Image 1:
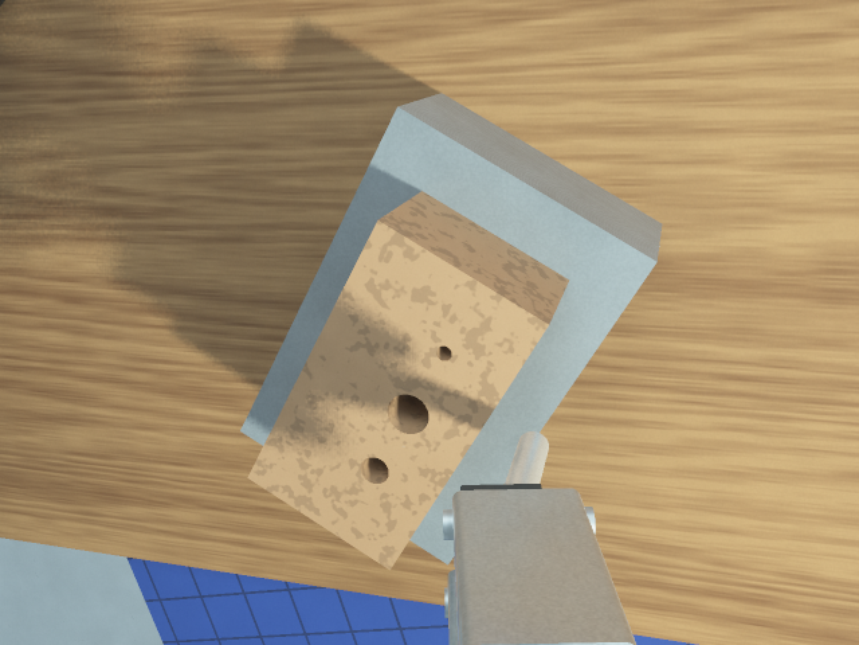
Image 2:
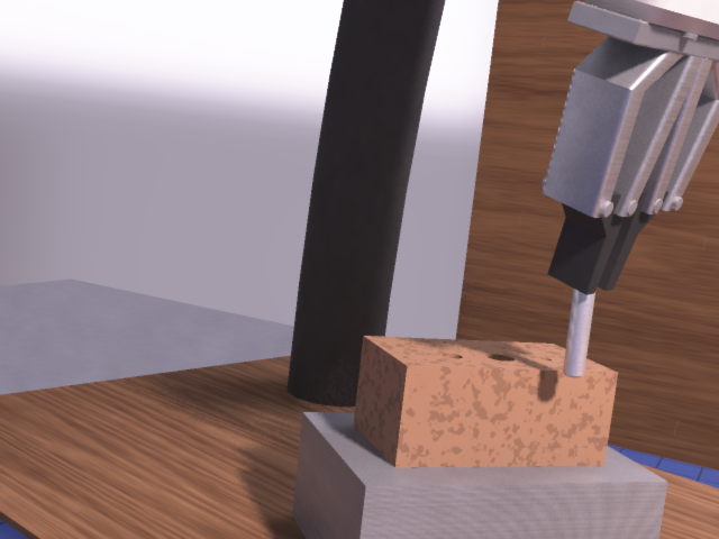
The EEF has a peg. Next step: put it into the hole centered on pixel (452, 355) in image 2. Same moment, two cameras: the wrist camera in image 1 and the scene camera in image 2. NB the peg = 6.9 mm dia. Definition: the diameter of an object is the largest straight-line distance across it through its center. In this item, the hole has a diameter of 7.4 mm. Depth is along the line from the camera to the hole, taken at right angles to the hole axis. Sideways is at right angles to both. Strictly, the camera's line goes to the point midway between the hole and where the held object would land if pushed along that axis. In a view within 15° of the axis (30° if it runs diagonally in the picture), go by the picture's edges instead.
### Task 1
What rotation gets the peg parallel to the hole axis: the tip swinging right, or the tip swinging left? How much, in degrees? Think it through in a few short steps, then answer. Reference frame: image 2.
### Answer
Tip at (573, 375)
20 mm back along its center line: (581, 317)
If it were straight, that would be at (581, 316)
The difference has a component of 0.6 px left
At about 3.14 px/mm, that's 0.6 / 3.14 = 0.2 mm
Its tail end leans asin(0.2 / 20) = 1° that way, so its tip points right
Answer: 1° left
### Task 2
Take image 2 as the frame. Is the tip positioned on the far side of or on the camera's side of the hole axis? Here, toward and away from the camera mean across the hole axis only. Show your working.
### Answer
Image 2: tip at (573, 375), hole at (452, 355)
Image 1: tip at (534, 442), hole at (374, 470)
Let g be the gap along the axis, d the offset away from image 2's camera, and s the offset to the right in image 2
s ≈ 40.9 mm
In image 2 it looks -1.1 mm out along the axis: 0.98 g + 0.21 d - 0.01 s = -1.1
In image 1 it looks 26.2 mm across the axis (right is positive): -0.9 d + 0.44 s = 26.2
Solving: g = 1.2 mm, d = -9.1 mm
Answer: Camera's side
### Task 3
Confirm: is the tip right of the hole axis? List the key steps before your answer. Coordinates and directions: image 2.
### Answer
Tip at (573, 375), hole at (452, 355)
Gap along the axis ≈ 1.3 mm
Pushed straight in, it lands at (572, 379)
Its miss has a component of 122.1 px right
Scale that way ≈ 2.99 px/mm
Offset = 122.1 / 2.99 = 40.8 mm
Answer: Yes
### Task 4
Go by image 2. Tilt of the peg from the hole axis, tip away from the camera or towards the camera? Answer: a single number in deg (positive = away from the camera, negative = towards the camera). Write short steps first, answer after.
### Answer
If it were straight, the peg would be seen about 78° from end-on
It's seen about 75° from end-on
Its tail end leans 78 - 75 = 3° towards the camera, so its tip points away from the camera
Answer: 3
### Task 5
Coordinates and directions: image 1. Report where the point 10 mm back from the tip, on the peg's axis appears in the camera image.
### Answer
(527, 466)
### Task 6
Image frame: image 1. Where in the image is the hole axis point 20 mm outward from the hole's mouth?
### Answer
(344, 513)
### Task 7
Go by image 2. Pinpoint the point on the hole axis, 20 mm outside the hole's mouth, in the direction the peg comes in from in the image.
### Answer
(459, 299)
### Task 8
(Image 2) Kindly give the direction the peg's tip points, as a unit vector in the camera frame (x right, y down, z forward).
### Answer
[-0.09, 0.98, 0.17]
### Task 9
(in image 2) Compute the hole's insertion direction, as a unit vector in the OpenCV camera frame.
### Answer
[-0.11, 0.99, 0.12]
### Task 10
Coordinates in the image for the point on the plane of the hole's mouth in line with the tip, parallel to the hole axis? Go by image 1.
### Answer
(535, 440)
